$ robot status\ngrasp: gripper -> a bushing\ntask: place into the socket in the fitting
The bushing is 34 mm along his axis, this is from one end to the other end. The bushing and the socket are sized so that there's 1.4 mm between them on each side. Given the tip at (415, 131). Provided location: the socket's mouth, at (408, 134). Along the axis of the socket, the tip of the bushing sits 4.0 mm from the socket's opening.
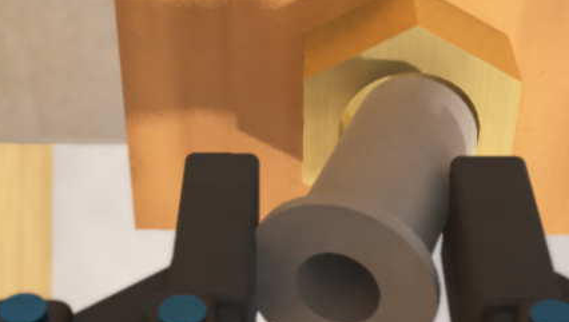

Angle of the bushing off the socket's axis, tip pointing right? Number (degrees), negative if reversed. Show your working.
Tip at (415, 131)
30 mm back along its center line: (347, 268)
If it were straight, that would be at (437, 285)
The difference has a component of 86.8 px left
At about 9.37 px/mm, that's 86.8 / 9.37 = 9.3 mm
Its back end leans asin(9.3 / 30) = 18° that way, so its tip points right
=> 18
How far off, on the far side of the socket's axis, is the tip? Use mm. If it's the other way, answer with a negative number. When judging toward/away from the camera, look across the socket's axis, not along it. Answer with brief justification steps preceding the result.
Tip at (415, 131), socket at (408, 134)
Gap along the axis ≈ 4.0 mm
Pushed straight in, it lands at (413, 114)
Its miss has a component of 18.5 px towards the camera
Scale that way ≈ 6.42 px/mm
Offset = 18.5 / 6.42 = 2.9 mm
=> -2.9
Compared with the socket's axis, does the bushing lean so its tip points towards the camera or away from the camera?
Away
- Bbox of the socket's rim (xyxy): [338, 73, 479, 191]
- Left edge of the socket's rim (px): (338, 144)
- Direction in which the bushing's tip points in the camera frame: [0.35, -0.56, 0.76]
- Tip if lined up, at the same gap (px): (410, 151)
